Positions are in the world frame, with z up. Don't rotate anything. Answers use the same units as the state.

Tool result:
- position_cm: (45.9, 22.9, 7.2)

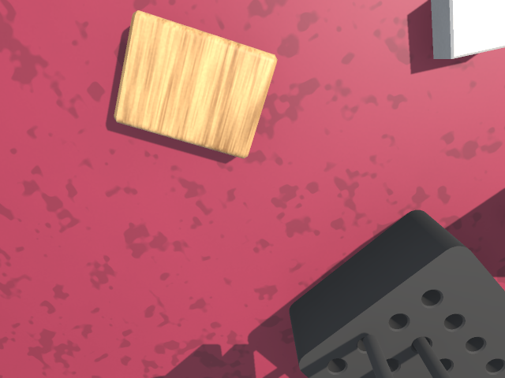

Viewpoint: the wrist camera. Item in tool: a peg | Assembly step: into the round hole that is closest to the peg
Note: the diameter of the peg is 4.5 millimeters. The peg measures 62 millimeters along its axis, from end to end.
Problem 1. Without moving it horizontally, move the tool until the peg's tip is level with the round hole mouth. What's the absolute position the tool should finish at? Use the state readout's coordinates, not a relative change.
(45.9, 22.9, 7.0)
